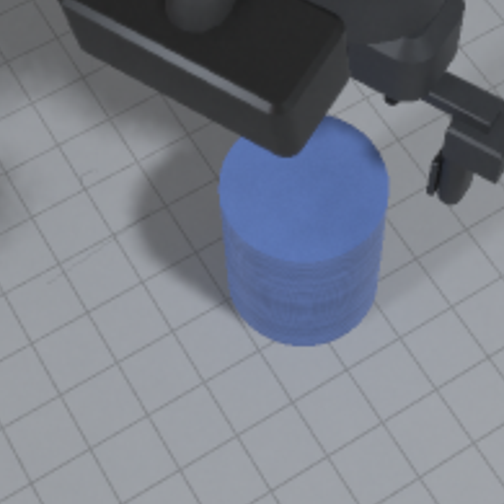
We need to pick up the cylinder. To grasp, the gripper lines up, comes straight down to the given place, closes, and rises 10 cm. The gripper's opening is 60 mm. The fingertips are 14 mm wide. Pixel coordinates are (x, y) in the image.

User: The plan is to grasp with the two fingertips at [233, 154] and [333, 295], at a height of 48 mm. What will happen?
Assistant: It's held firmly, and lifts cleanly.
